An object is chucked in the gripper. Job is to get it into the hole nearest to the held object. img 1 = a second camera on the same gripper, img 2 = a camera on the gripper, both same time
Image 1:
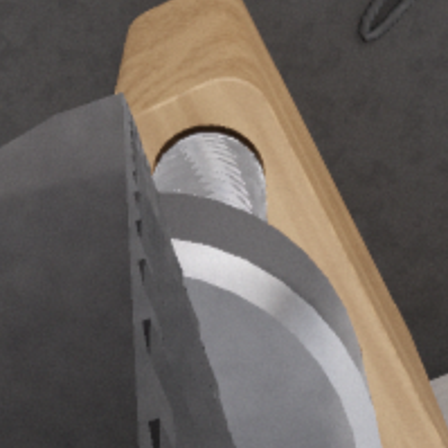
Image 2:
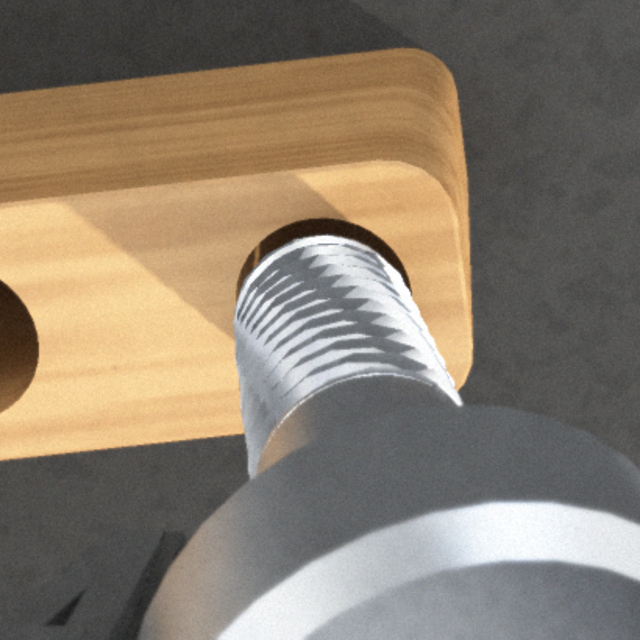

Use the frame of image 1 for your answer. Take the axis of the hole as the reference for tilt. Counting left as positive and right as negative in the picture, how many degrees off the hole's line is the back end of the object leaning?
5°

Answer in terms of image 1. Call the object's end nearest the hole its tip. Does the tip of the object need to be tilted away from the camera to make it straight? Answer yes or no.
no

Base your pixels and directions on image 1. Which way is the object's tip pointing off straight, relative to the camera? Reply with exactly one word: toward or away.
away
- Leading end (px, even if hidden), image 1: x=210, y=186
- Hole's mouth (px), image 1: x=208, y=176
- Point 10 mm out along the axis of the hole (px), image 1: x=210, y=206
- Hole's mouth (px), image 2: x=324, y=301
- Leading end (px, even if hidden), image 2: x=320, y=315
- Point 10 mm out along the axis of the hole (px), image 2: x=314, y=339
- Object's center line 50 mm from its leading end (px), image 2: x=400, y=575
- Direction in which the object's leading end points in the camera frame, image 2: [-0.23, -0.20, 0.95]
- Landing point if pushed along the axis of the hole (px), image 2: x=324, y=303
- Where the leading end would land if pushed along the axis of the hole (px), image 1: x=209, y=176
